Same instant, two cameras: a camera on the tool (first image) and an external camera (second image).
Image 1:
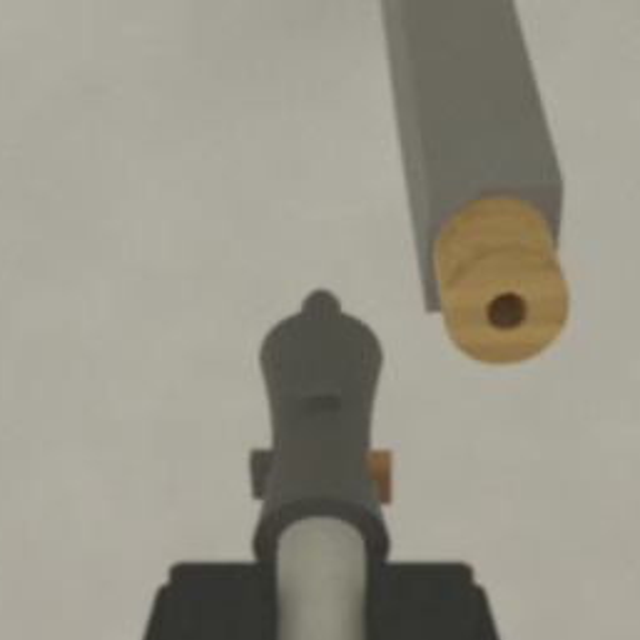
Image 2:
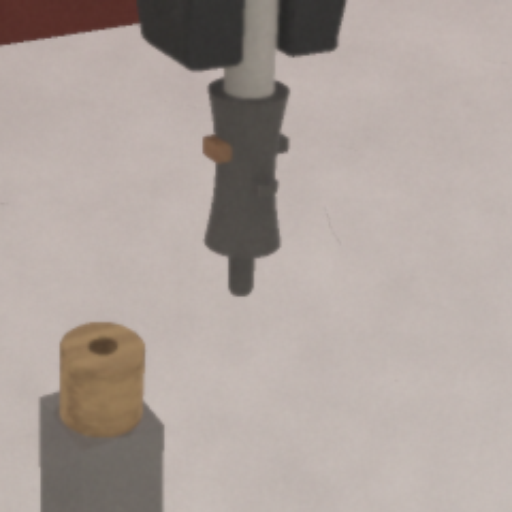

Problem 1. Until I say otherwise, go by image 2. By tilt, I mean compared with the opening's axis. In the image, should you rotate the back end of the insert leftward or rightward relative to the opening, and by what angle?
Rightward, 3°
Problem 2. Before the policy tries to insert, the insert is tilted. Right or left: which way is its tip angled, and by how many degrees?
Right, 3 degrees
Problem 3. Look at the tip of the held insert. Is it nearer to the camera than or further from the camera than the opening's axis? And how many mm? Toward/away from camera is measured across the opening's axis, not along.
3.8 mm further
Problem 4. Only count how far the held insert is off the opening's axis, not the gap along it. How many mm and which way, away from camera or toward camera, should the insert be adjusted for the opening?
3.8 mm toward the camera.
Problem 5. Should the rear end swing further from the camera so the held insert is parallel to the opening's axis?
No
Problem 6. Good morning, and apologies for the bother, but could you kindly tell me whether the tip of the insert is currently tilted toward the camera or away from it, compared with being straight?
Toward
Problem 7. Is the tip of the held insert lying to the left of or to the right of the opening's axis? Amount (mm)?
19.3 mm right
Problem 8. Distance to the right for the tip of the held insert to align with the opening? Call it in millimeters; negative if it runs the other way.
-19.3
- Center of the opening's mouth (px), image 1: [507, 312]
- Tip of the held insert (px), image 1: [321, 301]
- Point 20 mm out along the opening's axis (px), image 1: [535, 431]
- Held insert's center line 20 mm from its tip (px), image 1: [321, 456]
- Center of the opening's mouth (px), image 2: [102, 345]
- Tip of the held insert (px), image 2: [240, 292]
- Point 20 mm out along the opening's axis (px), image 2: [105, 227]
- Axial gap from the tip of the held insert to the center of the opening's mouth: 8.4 mm
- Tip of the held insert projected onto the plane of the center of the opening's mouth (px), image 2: [235, 339]
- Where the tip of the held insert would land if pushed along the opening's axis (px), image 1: [318, 255]
